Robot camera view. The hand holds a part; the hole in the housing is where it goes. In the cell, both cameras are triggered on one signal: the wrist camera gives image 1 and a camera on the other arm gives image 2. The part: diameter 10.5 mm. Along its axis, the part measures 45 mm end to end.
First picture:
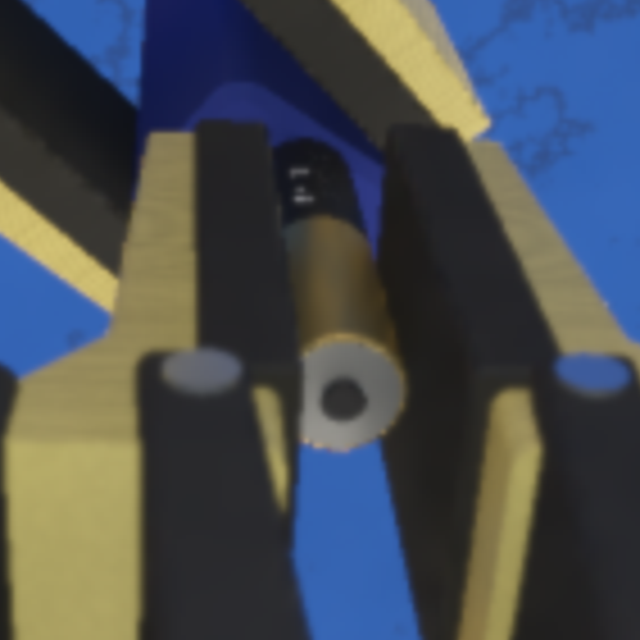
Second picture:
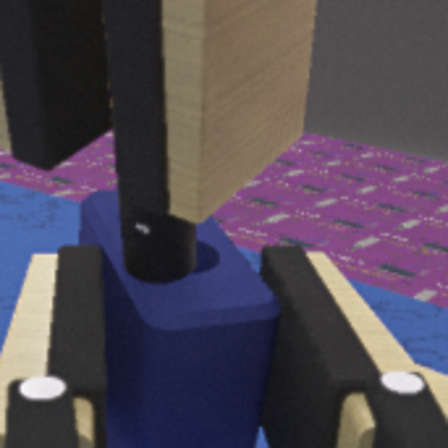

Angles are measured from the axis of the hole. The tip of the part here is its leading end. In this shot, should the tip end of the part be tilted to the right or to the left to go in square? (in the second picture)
It should be tilted to the left.

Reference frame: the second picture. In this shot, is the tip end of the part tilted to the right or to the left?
It's tilted to the right.

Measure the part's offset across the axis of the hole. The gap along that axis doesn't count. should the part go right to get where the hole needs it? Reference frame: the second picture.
yes

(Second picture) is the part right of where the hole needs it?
no

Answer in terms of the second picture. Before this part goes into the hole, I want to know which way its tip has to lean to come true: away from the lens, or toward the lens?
Toward the lens

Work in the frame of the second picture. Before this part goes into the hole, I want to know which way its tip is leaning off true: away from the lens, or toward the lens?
Away from the lens

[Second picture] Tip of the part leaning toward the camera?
No

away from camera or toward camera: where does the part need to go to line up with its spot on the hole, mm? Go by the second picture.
away from camera, 4.8 mm
